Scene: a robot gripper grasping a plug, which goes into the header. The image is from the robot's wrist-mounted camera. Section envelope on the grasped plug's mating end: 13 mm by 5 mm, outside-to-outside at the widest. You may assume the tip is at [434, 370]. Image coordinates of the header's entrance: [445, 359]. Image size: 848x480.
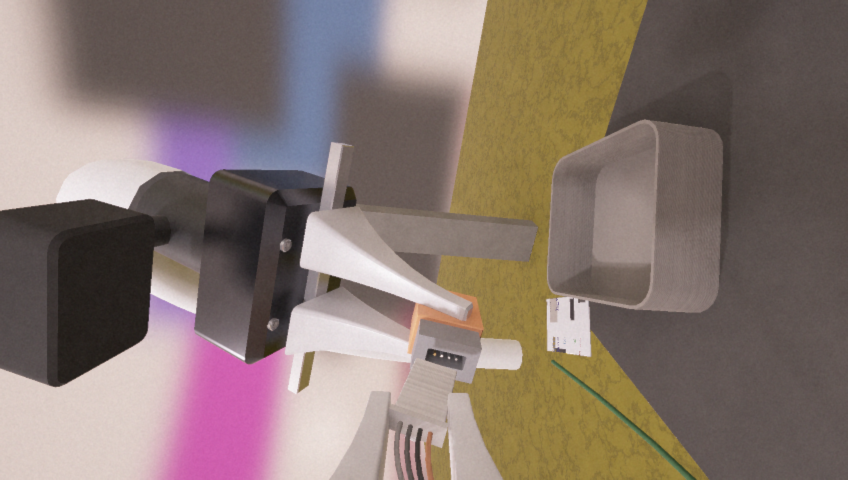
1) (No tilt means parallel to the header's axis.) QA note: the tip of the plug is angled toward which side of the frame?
Right
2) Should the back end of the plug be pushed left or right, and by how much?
Right, 10°
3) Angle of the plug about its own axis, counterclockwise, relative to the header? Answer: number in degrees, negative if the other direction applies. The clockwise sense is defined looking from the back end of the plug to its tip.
0
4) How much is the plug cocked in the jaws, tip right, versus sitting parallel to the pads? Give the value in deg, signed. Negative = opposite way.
11
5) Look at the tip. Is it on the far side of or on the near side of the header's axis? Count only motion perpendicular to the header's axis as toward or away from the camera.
Near side
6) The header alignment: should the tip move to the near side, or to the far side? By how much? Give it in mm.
Far side, 3.9 mm
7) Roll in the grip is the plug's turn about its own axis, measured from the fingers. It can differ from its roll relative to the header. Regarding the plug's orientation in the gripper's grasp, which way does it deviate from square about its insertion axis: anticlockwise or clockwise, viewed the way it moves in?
Clockwise
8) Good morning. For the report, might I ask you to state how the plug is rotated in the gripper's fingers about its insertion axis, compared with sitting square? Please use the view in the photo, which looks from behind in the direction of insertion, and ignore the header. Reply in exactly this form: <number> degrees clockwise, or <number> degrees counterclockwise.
12 degrees clockwise
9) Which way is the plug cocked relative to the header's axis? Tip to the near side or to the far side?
Far side
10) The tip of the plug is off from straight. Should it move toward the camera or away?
toward
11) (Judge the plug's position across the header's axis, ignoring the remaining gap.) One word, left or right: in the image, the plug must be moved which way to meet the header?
right
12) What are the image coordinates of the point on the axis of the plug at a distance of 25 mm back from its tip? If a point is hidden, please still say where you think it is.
[416, 423]
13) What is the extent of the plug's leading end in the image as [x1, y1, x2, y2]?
[412, 356, 457, 384]
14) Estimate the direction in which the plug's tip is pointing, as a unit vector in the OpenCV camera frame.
[0.20, -0.20, 0.96]
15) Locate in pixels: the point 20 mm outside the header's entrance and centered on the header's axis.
[446, 396]
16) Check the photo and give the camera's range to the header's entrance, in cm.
14.2 cm
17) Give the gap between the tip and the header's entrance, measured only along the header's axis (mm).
12.9 mm
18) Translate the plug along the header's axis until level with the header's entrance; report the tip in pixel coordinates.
[435, 348]
